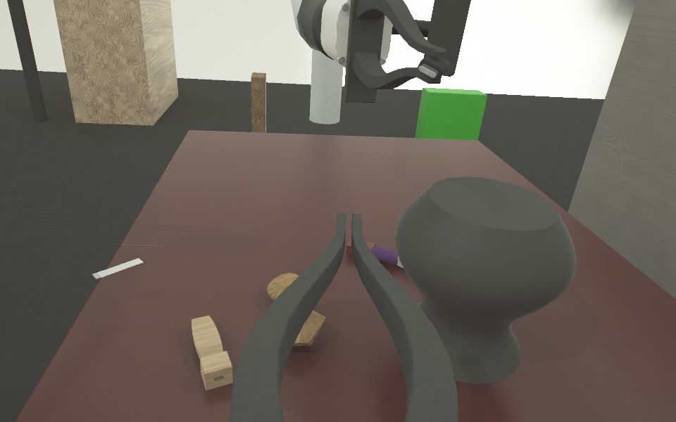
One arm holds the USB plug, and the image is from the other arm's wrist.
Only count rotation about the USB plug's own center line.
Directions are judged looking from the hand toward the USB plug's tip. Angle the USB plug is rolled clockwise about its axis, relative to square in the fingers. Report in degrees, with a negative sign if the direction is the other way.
-20

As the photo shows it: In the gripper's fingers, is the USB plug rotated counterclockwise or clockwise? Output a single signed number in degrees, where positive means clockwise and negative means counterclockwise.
20
